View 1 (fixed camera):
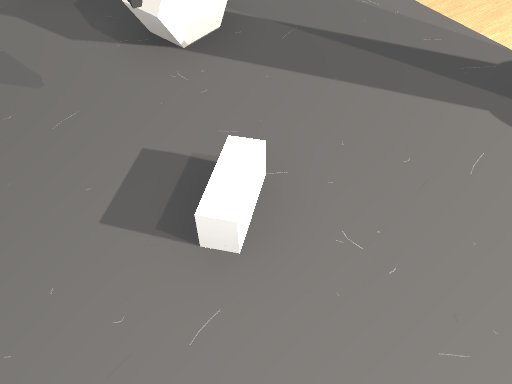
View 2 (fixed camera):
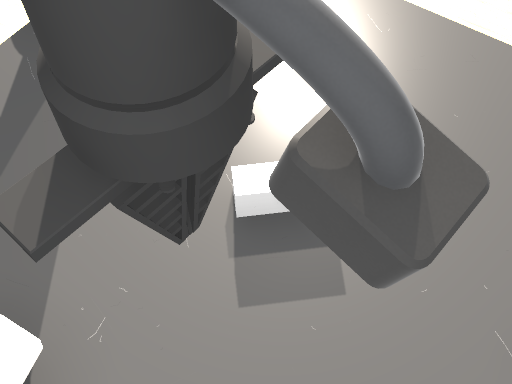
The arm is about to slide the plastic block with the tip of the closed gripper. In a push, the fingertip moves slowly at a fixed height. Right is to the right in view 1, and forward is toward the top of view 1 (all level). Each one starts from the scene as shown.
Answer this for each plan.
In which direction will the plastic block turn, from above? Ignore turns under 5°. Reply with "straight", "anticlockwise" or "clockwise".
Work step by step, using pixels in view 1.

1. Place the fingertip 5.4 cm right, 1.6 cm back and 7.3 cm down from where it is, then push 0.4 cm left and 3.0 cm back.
Center of mass: [233, 191]
Path: [247, 133] to [240, 170]
The line of the push goes through the center of mass.
That leaves almost no lever to turn it.
Answer: straight

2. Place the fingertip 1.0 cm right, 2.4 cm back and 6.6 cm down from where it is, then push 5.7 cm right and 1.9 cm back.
Center of mass: [233, 191]
Path: [169, 134] to [271, 155]
Looking along the push, its line passes 2.8 cm left of the center of mass.
Pushing on the left turns it clockwise.
Answer: clockwise
